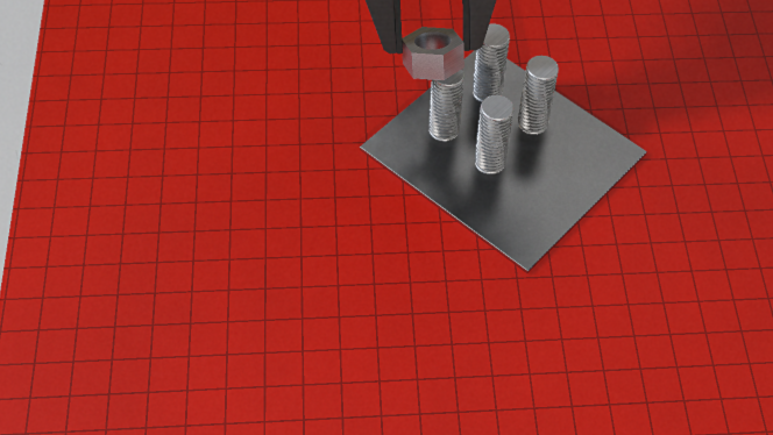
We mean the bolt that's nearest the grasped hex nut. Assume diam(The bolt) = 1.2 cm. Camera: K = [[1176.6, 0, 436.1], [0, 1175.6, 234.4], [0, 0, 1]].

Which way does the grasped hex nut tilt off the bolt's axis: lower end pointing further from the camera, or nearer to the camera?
nearer
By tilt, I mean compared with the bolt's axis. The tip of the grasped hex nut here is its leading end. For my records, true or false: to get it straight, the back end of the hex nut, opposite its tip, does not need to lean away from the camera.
True
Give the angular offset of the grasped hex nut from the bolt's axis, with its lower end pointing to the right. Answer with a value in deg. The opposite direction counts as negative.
4.8
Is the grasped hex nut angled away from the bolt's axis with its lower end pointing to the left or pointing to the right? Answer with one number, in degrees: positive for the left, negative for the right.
-4.8
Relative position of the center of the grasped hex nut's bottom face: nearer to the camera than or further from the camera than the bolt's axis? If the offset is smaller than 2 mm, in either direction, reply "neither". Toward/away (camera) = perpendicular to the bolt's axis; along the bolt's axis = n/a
neither
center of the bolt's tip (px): (448, 73)
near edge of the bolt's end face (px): (447, 85)
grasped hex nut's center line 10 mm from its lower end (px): (432, 41)
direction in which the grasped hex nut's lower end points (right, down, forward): [0.02, 0.79, 0.61]
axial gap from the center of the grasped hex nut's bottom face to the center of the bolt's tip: 3.6 mm
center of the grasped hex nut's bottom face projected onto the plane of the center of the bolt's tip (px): (432, 73)
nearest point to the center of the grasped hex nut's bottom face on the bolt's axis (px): (448, 66)
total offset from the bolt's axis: 5.5 mm
